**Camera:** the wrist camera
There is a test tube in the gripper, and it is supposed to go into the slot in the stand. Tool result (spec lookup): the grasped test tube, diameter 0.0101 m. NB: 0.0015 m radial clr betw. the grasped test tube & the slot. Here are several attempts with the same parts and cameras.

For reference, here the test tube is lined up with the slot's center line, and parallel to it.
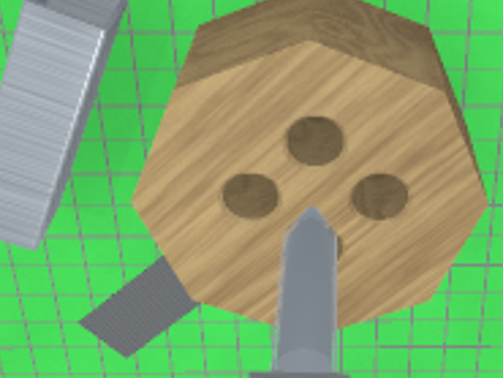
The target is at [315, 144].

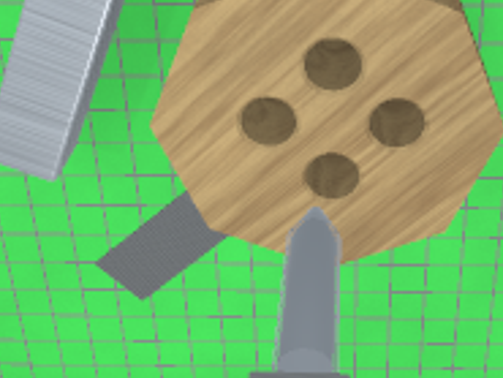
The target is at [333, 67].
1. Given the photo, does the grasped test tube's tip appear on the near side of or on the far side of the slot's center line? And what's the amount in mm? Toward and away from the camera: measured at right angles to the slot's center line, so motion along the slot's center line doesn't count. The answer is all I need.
15.4 mm to the far side

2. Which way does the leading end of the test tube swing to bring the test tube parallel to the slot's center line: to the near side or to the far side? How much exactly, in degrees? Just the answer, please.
0°

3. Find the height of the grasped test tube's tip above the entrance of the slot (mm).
33.2

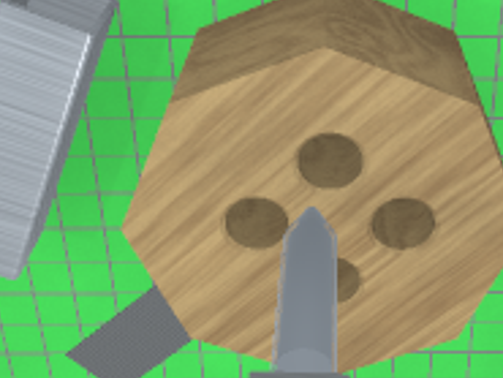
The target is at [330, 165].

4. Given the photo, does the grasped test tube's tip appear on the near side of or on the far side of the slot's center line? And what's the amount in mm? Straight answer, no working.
8.1 mm to the far side

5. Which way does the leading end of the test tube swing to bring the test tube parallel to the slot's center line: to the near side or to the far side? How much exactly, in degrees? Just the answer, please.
0°

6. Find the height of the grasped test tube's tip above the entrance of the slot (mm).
4.4

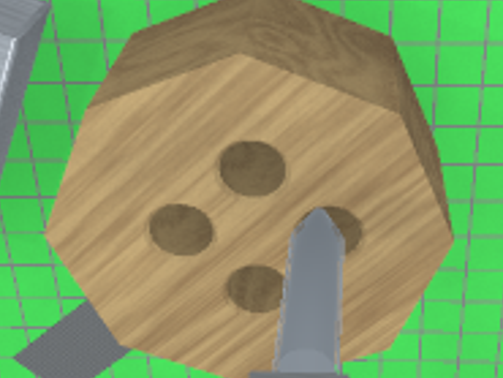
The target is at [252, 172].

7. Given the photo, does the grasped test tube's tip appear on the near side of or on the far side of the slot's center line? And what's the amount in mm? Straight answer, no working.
6.3 mm to the far side

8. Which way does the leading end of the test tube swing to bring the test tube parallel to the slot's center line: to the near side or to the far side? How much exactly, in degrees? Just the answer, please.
0°

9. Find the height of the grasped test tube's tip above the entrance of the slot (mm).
1.9
